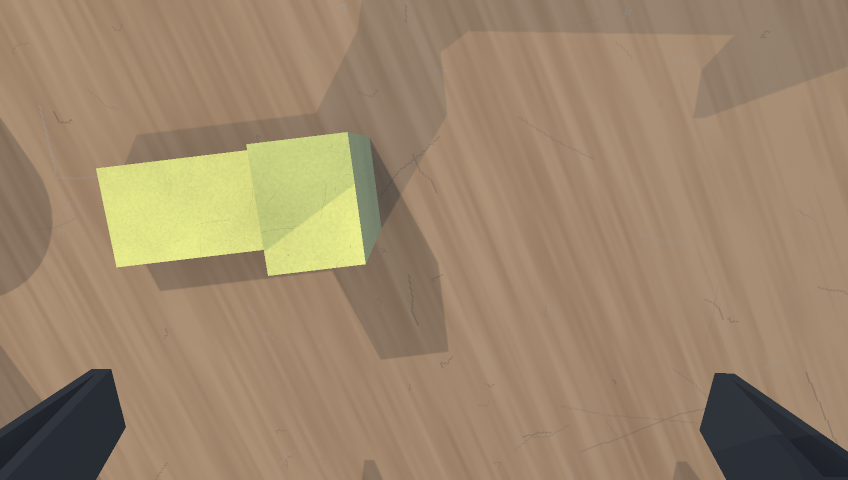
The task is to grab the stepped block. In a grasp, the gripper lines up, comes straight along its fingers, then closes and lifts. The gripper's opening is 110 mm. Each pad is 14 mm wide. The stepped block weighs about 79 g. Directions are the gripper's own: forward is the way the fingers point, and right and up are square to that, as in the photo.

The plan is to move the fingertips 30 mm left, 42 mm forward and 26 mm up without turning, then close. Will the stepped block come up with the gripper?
No.
